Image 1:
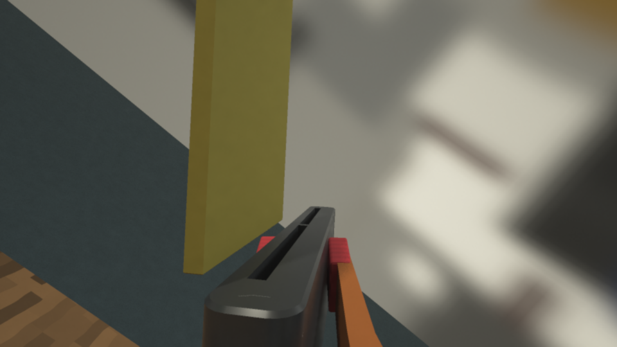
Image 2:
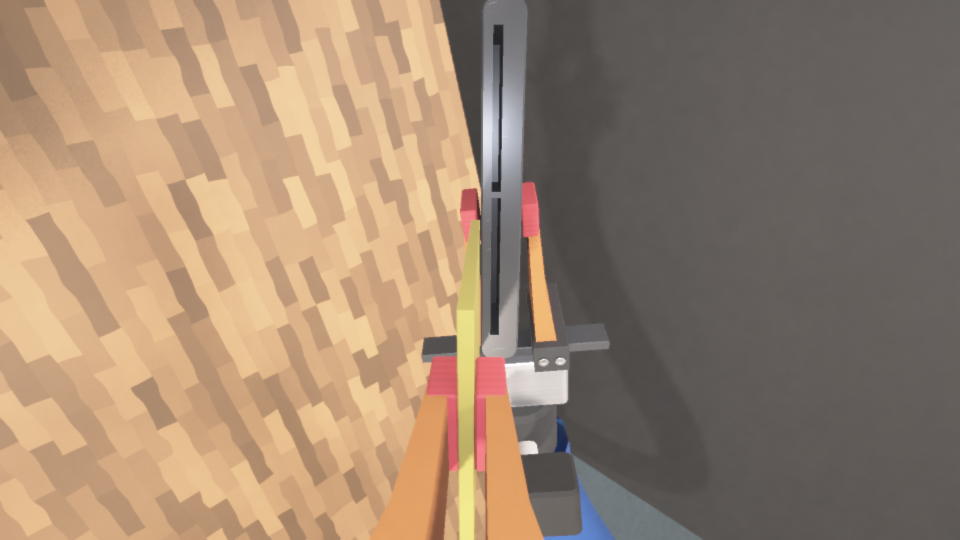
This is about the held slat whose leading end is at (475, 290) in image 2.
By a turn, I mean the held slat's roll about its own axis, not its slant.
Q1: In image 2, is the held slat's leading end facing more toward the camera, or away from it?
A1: Away
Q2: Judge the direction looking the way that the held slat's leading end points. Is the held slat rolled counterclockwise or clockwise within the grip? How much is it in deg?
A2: 0.0°
